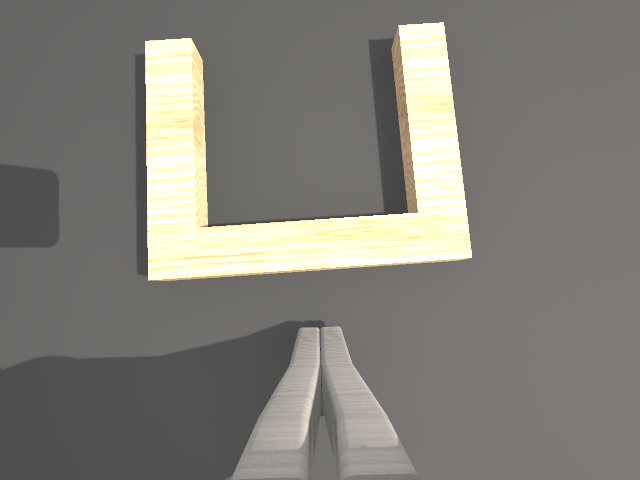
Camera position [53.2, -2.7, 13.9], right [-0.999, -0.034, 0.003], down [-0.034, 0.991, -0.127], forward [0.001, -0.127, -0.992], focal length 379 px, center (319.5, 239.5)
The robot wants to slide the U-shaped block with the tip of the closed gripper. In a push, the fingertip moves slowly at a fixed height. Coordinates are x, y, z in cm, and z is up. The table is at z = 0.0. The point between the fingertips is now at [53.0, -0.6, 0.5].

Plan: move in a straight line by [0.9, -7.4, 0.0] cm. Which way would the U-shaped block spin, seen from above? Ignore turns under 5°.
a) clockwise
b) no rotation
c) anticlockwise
b

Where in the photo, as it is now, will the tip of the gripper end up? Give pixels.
[302, 142]

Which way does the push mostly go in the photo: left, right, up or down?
up

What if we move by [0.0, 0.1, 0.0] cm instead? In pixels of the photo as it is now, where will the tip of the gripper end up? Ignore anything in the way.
[320, 352]

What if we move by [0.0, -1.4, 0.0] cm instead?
[321, 308]
